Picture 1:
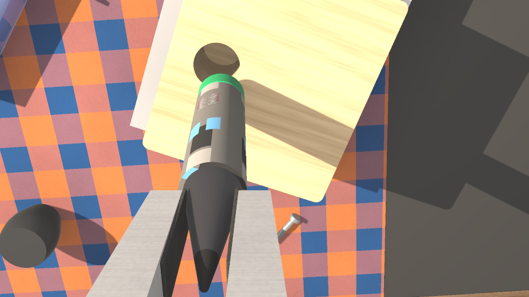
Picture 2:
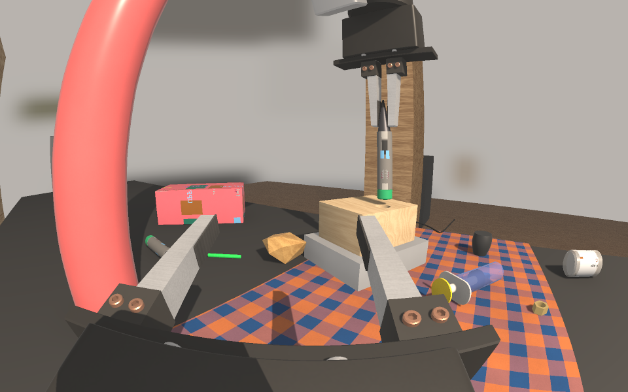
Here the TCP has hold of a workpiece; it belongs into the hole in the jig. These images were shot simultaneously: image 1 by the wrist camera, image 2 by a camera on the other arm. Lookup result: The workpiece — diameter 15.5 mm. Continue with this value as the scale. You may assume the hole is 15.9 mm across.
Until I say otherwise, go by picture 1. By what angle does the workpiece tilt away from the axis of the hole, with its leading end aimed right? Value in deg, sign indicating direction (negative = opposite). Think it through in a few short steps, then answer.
Leading end at (221,94)
50 mm back along its center line: (215,159)
If it were straight, that would be at (205,155)
The difference has a component of 10.8 px right
At about 3.96 px/mm, that's 10.8 / 3.96 = 2.7 mm
Its rear end leans asin(2.7 / 50) = 3° that way, so its leading end points left
Answer: -3
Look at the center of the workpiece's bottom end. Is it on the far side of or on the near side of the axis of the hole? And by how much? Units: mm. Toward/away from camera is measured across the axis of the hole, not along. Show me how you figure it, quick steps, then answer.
Picture 1: leading end at (221,94), hole at (216,65)
Picture 2: leading end at (384,198), hole at (382,206)
Let g be the gap along the axis, d the offset away from picture 1's camera, and s the offset to the right in picture 1
s ≈ 4.4 mm
In picture 1 it looks 8.6 mm out along the axis: 0.27 g + 0.96 d - 0.04 s = 8.6
In picture 2 it looks 7.6 mm out along the axis: 0.98 g + 0.15 d + 0.13 s = 7.6
Solving: g = 6.0 mm, d = 7.4 mm
Answer: 7.4 mm to the far side
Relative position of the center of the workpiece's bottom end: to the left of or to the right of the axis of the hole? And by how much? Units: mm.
4.4 mm right
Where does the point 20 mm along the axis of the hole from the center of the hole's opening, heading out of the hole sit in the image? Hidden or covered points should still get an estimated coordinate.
(210,82)
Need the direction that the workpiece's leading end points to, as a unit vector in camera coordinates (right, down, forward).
[-0.05, -0.42, 0.91]
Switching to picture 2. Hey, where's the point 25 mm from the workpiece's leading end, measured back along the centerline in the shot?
(384,174)
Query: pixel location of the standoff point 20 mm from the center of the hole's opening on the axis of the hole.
(383,186)
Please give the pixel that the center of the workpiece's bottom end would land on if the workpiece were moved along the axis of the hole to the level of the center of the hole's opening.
(384,204)
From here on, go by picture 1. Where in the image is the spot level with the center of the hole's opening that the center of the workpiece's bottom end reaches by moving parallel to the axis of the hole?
(222,89)
